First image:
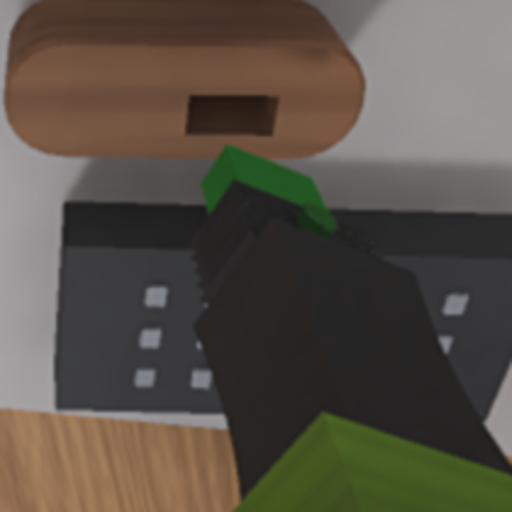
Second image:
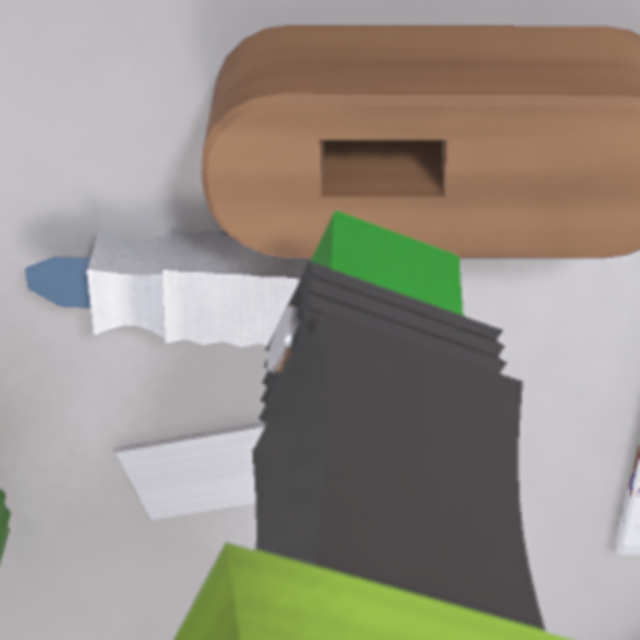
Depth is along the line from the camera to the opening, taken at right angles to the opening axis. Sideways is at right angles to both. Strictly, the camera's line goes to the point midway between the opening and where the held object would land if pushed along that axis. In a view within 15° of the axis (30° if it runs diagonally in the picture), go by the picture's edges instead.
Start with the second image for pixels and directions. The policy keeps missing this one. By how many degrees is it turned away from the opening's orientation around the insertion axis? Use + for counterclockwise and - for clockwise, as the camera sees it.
-24°
